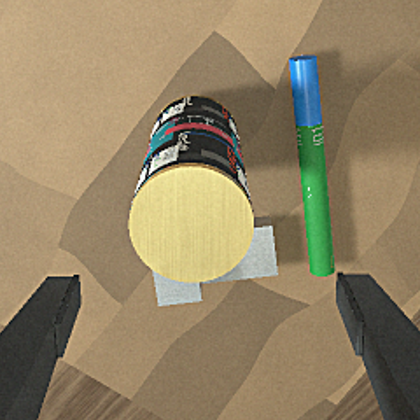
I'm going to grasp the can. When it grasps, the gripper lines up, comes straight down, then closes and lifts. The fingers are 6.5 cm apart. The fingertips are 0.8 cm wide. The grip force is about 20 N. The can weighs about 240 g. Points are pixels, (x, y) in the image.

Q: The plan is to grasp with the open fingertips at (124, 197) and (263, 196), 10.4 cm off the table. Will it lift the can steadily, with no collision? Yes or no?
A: Yes
